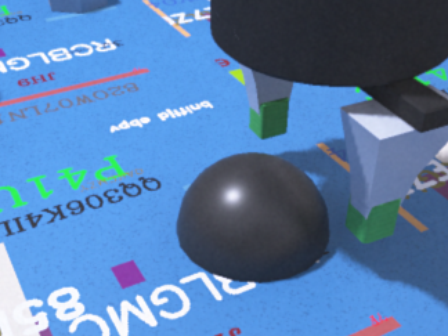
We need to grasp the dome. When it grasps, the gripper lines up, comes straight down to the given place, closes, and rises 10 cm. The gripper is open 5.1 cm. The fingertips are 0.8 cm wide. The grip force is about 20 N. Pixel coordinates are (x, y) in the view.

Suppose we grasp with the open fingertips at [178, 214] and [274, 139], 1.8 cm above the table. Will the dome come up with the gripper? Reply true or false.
false
